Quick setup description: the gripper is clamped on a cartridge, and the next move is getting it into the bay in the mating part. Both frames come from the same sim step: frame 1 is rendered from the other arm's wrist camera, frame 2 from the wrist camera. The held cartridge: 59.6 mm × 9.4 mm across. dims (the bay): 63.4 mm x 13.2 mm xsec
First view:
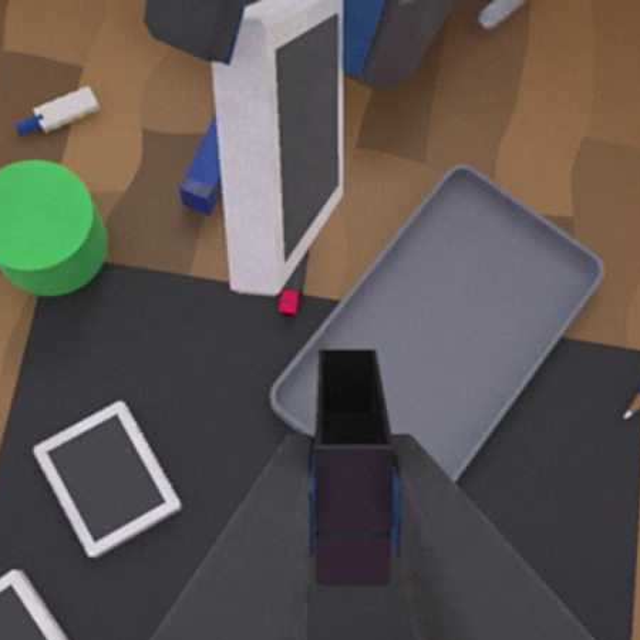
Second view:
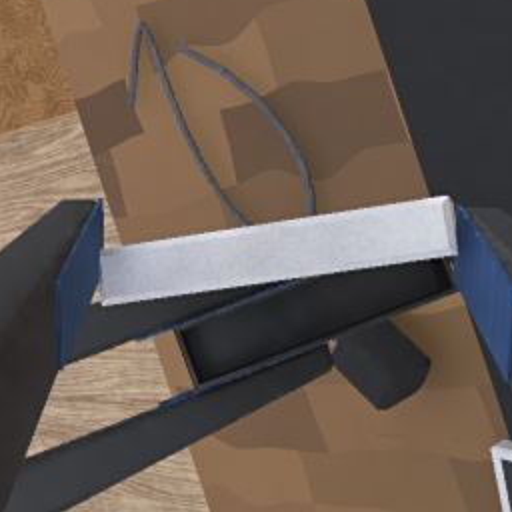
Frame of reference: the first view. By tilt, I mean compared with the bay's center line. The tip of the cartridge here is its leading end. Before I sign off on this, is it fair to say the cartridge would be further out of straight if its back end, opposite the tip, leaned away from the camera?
No
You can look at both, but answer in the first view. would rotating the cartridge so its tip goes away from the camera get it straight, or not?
no
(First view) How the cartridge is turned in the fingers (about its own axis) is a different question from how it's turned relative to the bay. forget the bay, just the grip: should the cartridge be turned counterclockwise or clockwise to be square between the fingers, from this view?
clockwise
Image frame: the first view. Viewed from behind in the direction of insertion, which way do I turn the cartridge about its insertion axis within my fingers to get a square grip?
Clockwise
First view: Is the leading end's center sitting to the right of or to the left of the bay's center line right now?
left
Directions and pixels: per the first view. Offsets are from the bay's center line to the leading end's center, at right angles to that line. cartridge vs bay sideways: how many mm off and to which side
12.6 mm, left
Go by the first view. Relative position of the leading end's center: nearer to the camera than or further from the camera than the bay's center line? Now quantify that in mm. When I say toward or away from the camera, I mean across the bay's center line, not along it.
1.6 mm further
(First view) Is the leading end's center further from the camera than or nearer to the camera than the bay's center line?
further
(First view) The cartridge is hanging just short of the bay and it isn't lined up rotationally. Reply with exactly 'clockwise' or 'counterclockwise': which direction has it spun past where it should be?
clockwise
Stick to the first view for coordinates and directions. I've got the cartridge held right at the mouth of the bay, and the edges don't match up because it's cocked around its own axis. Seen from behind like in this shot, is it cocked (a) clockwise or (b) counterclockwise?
a
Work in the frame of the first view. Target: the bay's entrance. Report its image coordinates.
[350, 389]
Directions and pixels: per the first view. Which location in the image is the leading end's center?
[294, 240]
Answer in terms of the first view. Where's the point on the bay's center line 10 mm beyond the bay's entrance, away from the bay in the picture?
[350, 349]
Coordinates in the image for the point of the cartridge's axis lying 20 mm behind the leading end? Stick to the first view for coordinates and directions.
[291, 148]
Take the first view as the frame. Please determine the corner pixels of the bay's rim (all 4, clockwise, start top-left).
[323, 350], [371, 350], [387, 444], [321, 444]
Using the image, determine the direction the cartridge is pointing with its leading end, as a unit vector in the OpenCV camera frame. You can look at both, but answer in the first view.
[0.01, 0.84, 0.54]
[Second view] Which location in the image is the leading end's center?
[309, 249]
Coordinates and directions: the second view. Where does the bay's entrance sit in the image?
[316, 309]
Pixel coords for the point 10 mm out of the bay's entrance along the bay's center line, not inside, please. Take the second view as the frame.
[318, 309]
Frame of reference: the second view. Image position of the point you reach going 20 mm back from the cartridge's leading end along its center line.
[294, 250]
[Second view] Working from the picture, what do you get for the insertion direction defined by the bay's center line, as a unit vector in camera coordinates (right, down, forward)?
[0.03, 0.13, 0.99]
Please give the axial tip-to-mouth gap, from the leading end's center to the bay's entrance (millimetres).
34.5
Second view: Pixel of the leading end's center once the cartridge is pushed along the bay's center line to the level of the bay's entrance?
[302, 256]
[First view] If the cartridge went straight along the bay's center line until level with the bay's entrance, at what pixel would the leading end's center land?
[296, 387]
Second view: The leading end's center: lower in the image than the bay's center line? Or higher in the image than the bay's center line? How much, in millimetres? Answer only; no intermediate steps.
12.4 mm higher
